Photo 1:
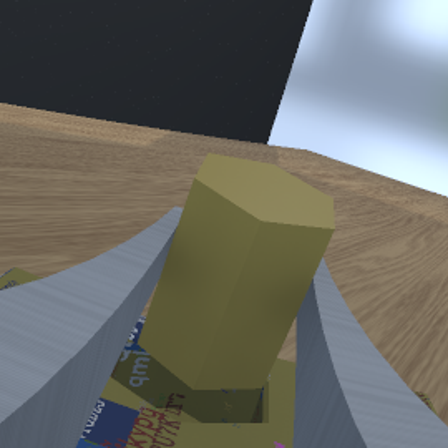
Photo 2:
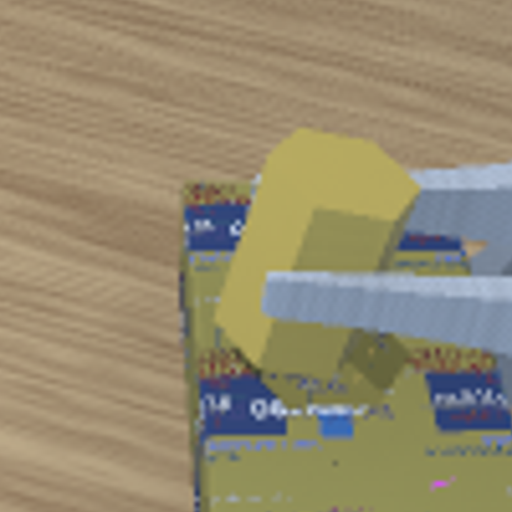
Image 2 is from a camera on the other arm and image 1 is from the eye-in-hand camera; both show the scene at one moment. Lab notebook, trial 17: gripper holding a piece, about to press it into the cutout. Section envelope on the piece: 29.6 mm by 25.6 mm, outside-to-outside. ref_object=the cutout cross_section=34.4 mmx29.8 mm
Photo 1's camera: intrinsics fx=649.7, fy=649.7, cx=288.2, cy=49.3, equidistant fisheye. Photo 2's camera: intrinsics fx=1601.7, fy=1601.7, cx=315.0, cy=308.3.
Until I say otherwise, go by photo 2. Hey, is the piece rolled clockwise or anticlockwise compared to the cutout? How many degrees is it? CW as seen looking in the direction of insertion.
0°
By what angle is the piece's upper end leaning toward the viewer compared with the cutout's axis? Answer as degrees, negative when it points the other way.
-5
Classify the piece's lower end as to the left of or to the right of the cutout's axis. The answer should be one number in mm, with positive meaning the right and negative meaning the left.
-7.7
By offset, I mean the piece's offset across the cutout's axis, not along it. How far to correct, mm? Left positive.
-7.7 mm
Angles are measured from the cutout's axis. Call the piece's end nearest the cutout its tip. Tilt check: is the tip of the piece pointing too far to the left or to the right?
left
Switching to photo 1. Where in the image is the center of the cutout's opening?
(190, 378)
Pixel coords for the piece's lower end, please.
(205, 346)
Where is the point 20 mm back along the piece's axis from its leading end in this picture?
(237, 268)
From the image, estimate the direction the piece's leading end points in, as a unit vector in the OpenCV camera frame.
[-0.35, 0.93, 0.14]
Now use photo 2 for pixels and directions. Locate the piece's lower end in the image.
(287, 330)
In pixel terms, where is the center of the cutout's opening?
(325, 350)
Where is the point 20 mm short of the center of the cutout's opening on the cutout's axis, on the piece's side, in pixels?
(334, 272)
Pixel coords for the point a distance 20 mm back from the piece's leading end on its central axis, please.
(317, 249)
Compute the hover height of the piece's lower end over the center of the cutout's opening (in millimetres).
4.4
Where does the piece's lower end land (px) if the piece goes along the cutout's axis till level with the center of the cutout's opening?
(285, 347)
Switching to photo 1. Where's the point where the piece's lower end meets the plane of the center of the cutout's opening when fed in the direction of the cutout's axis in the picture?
(199, 364)
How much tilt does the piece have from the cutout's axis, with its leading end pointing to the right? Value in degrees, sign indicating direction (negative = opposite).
-3
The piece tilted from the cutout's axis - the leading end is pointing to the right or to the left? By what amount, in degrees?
3° left
